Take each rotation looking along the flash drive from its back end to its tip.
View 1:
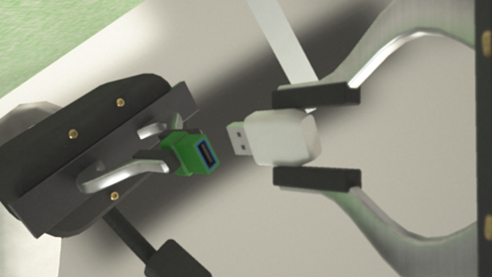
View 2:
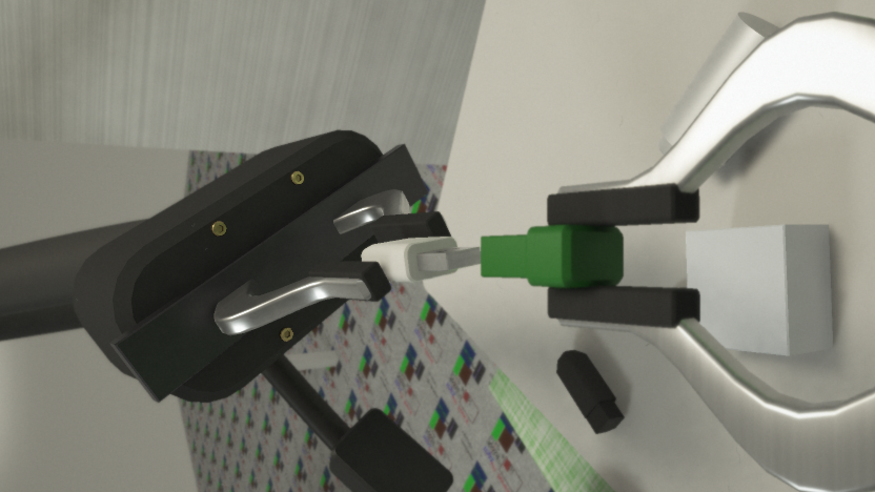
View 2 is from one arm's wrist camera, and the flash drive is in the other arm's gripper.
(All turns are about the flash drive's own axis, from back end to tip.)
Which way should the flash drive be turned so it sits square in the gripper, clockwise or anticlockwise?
Clockwise
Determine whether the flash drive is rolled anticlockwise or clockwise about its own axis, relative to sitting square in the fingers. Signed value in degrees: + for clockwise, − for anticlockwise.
-25
